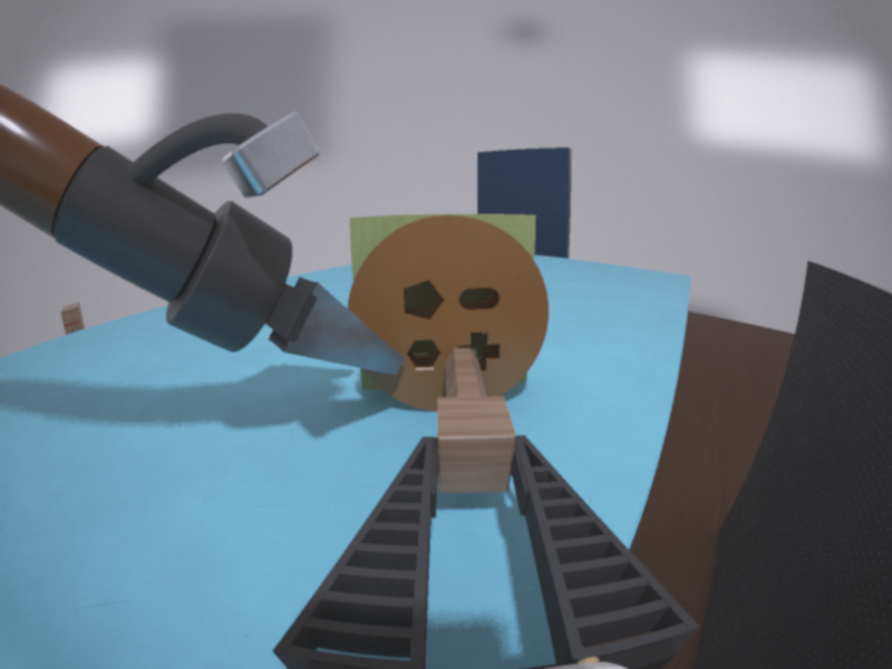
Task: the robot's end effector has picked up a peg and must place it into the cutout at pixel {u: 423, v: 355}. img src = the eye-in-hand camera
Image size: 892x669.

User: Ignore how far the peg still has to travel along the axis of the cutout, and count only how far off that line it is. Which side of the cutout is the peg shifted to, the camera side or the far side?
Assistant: The far side, 10.3 mm.
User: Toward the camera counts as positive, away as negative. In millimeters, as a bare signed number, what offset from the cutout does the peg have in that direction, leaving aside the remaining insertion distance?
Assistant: -10.3
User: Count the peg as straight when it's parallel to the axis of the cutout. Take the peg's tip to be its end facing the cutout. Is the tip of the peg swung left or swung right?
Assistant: It's swung right.
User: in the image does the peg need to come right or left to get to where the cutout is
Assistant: left
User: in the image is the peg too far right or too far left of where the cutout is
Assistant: too far right
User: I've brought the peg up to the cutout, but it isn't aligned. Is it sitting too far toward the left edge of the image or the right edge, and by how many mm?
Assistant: The right edge, 24.1 mm
